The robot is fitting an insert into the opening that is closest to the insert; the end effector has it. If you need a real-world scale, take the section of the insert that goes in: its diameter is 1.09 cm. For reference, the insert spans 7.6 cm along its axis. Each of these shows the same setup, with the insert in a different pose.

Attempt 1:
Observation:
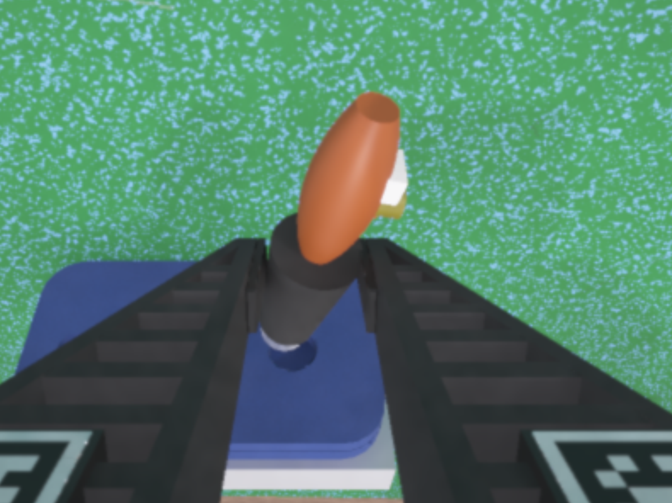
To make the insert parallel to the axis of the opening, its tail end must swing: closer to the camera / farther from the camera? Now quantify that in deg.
Farther, 1°

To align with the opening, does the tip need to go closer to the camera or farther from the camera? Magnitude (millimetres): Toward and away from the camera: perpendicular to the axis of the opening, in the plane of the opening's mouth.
Farther, 0.7 mm

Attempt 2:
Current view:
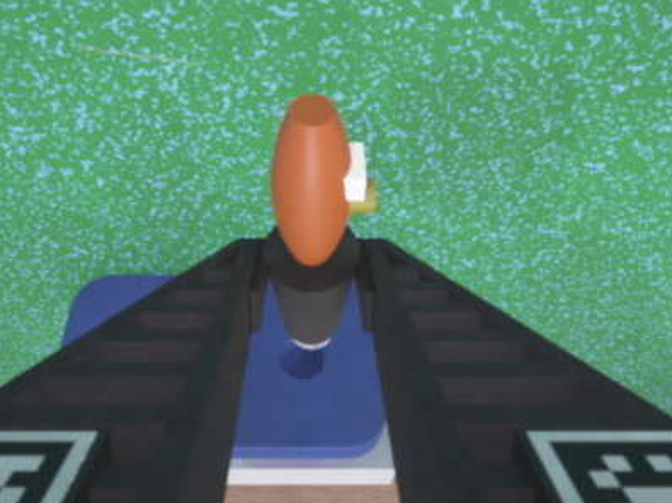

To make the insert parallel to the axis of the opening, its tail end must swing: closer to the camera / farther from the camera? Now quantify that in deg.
0°

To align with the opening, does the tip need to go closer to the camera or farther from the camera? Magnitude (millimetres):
Farther, 4.2 mm

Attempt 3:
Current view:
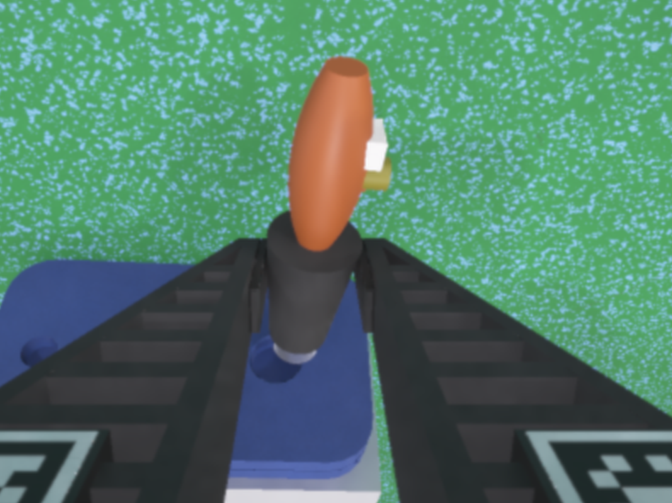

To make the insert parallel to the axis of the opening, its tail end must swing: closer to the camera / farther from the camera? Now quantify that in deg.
Closer, 9°

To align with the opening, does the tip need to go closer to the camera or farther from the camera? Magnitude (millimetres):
Closer, 1.3 mm
